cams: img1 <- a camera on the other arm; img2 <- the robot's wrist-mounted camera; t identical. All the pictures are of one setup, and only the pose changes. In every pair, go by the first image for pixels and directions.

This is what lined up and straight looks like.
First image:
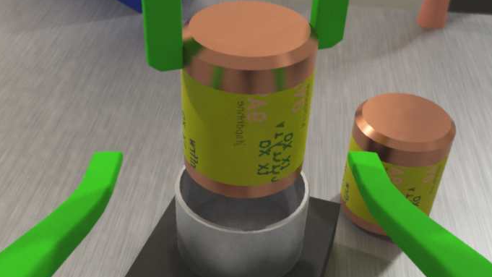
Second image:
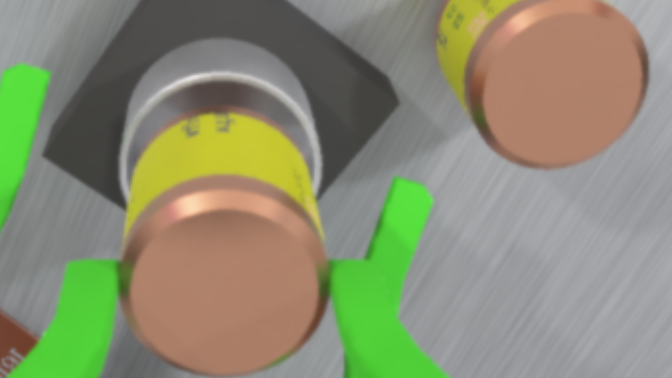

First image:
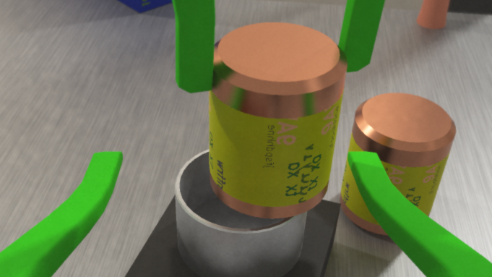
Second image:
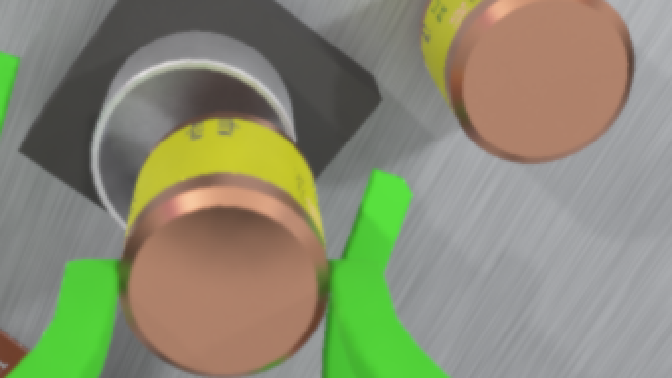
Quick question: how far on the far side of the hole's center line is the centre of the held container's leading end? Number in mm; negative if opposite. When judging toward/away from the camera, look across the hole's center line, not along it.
-2.2
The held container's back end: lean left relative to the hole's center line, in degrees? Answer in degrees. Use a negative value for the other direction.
0.3
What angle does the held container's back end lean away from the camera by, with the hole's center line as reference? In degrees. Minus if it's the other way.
-0.1
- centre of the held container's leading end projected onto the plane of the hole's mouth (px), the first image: x=267, y=191
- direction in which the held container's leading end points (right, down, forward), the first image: [-0.01, 0.77, 0.64]

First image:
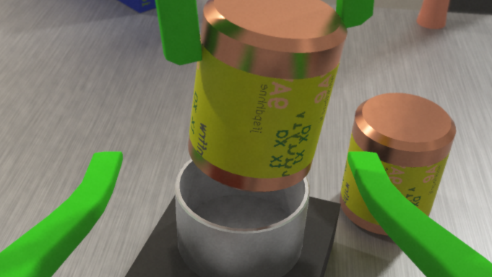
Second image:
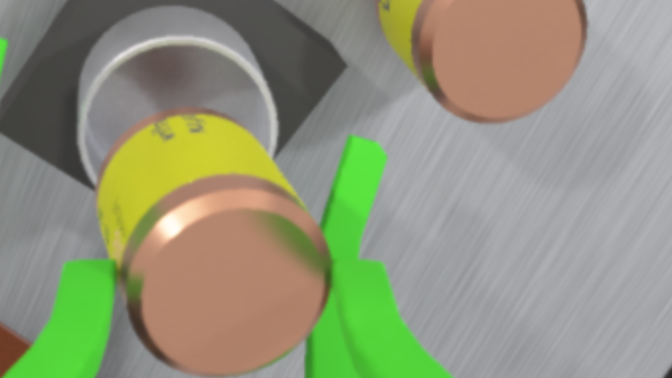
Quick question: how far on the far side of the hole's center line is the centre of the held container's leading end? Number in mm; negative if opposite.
-4.8
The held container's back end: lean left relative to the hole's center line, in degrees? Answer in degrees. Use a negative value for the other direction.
-6.4
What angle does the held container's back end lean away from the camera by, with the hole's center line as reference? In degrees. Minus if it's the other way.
2.4
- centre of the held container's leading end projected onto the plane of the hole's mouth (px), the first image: x=246, y=195
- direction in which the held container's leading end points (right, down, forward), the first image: [-0.13, 0.78, 0.61]
